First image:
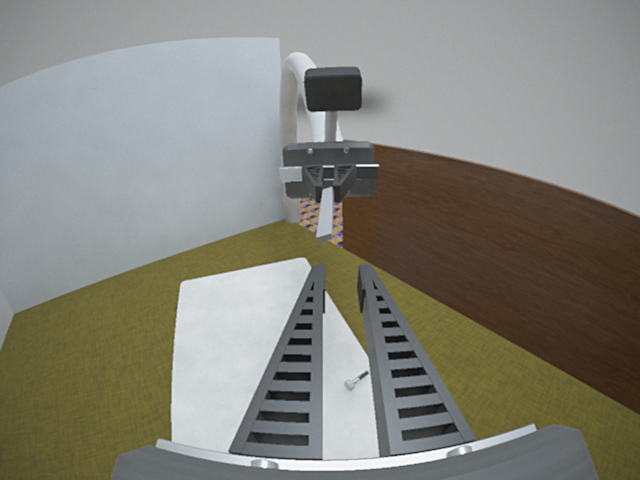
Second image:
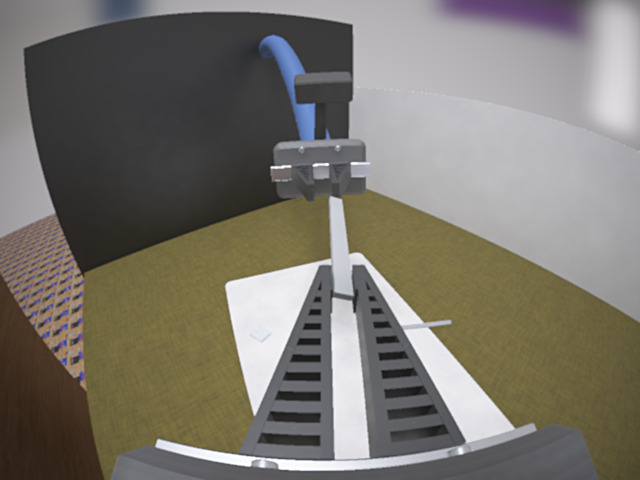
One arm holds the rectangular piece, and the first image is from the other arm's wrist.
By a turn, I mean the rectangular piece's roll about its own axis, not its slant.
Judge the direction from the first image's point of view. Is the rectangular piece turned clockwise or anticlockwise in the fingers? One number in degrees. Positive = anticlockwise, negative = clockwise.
17
